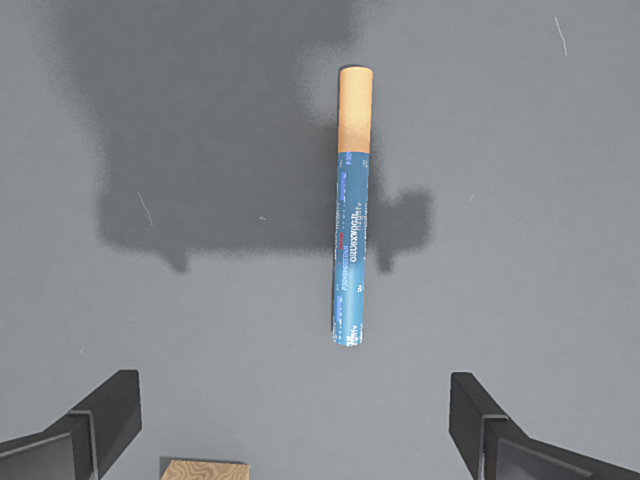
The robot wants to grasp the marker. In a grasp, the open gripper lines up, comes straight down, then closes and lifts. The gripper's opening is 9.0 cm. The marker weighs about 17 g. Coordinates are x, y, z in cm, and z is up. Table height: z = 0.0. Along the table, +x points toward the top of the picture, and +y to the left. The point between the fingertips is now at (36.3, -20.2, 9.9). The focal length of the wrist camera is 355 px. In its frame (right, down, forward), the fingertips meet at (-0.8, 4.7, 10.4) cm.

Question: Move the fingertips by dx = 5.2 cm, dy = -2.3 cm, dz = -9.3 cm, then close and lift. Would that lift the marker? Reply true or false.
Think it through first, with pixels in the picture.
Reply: Open fingertips: (267, 212) and (436, 212)
Their height above the table: 0.5 cm
Way in: clear.
The fingers overlap it by 1.1 cm from their tips.
Width at the pads: 1.6 cm
Once gripped, the pads press on it head-on.
Weight: about 17 g
Center of mass: (351, 211), 0.1 cm horizontally from the middle of where it's gripped
The pads can hold that.
Answer: true

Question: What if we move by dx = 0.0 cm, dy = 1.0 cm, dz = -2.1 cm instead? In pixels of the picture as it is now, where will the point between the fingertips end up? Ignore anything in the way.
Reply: (270, 368)

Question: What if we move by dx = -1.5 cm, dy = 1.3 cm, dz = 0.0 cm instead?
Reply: (252, 449)

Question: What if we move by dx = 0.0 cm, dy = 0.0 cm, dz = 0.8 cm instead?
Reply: (290, 417)
